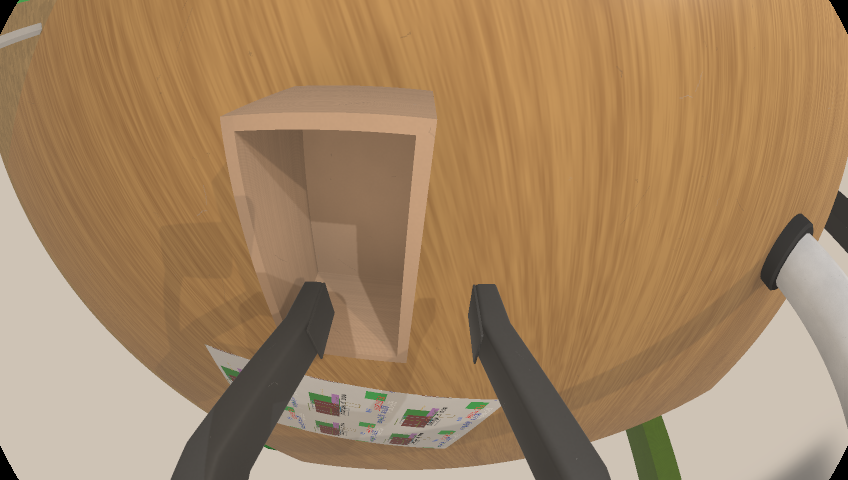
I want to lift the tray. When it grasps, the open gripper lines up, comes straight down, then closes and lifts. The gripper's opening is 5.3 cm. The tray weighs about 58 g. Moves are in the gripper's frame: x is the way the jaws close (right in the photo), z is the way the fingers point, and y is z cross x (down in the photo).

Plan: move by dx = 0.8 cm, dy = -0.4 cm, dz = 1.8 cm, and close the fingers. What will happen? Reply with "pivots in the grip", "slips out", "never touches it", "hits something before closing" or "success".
success

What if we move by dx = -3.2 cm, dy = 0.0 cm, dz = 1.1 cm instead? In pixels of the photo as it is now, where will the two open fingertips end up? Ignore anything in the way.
(270, 276) and (387, 280)

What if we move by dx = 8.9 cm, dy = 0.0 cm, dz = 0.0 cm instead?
(557, 297) and (652, 289)

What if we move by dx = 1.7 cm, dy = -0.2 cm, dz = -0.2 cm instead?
(371, 301) and (515, 301)
